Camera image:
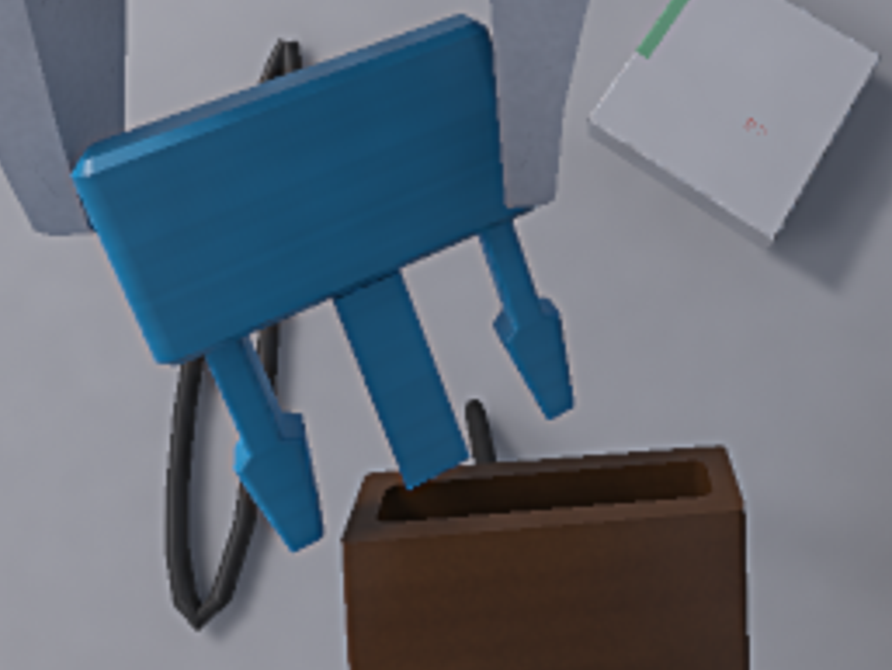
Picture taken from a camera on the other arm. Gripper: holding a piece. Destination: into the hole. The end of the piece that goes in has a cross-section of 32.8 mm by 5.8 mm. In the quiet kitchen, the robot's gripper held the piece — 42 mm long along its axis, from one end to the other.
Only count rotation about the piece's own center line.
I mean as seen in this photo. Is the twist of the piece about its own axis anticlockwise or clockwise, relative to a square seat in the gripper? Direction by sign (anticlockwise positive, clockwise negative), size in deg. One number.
18
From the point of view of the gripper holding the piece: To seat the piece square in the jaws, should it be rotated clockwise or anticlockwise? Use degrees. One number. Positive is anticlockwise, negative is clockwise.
-18
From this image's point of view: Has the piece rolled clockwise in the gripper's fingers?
no
